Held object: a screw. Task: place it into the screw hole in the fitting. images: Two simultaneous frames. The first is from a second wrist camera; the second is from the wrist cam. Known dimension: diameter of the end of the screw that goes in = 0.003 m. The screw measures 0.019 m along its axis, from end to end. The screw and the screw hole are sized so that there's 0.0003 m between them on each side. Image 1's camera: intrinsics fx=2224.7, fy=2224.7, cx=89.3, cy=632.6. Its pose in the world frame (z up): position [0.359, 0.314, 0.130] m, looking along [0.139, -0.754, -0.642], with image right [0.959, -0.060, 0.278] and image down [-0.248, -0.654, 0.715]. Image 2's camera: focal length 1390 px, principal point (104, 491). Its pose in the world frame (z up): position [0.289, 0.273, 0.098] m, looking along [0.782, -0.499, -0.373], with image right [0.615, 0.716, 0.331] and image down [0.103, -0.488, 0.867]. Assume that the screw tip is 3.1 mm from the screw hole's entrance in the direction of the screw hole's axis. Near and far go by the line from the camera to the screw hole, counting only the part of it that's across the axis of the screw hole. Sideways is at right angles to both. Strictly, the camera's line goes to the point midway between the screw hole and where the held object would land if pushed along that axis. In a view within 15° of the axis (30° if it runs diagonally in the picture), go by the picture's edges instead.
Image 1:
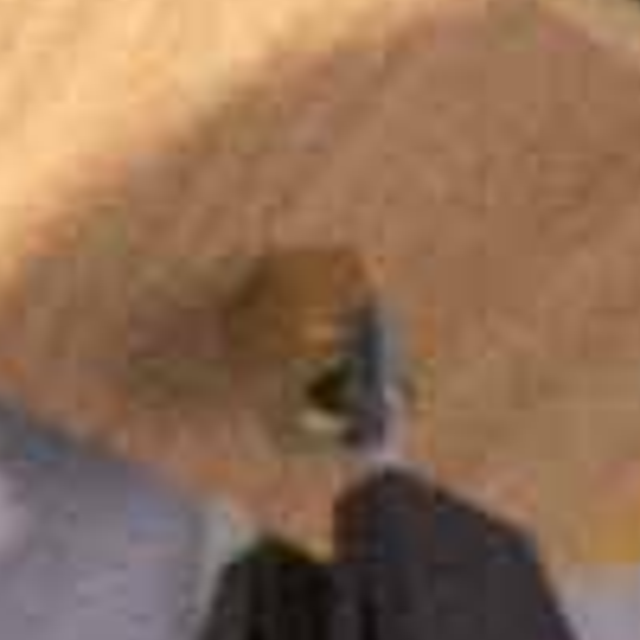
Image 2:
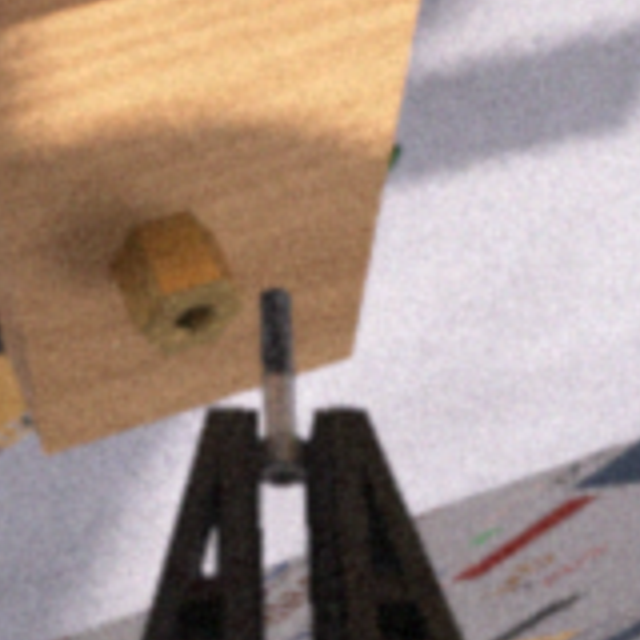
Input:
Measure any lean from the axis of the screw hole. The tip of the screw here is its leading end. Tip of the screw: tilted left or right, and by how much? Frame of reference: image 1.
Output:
Right by 17°
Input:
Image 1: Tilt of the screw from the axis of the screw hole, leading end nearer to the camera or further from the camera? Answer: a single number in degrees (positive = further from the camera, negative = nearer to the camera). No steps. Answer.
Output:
-11
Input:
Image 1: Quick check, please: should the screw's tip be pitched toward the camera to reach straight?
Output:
No
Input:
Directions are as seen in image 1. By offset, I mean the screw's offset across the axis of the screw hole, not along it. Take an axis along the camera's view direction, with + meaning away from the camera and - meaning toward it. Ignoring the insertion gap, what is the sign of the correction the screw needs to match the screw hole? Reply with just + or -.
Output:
+
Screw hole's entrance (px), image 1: (337, 397)
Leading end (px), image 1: (364, 319)
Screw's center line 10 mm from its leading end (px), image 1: (370, 466)
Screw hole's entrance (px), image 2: (194, 320)
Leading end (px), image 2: (274, 295)
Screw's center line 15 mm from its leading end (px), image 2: (280, 436)
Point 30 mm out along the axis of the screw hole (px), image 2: (322, 591)
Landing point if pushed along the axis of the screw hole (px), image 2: (261, 270)
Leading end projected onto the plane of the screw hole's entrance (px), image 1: (349, 287)
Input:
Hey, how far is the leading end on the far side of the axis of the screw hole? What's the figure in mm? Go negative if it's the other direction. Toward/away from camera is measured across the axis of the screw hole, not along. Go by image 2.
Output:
-2
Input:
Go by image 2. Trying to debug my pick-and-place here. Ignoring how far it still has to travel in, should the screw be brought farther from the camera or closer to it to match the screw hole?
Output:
Farther
